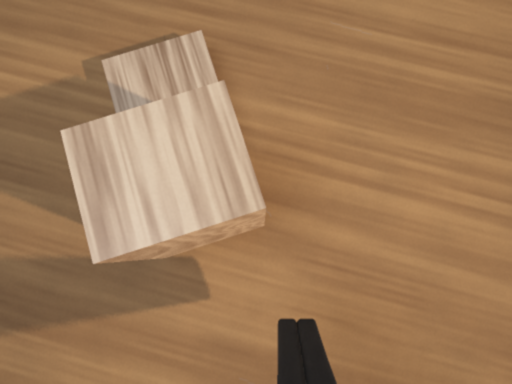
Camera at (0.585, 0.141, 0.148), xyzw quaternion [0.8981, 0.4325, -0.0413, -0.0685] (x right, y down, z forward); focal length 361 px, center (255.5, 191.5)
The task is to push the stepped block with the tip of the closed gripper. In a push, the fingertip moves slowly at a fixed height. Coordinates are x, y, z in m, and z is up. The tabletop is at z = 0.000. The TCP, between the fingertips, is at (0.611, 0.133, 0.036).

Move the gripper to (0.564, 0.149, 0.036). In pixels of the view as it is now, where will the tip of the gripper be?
(240, 179)

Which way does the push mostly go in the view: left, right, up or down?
up

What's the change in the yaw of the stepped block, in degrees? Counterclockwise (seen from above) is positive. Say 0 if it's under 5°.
17

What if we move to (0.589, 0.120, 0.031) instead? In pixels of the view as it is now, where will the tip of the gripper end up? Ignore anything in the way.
(217, 302)

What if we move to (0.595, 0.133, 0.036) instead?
(262, 293)

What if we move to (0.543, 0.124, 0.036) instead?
(138, 180)
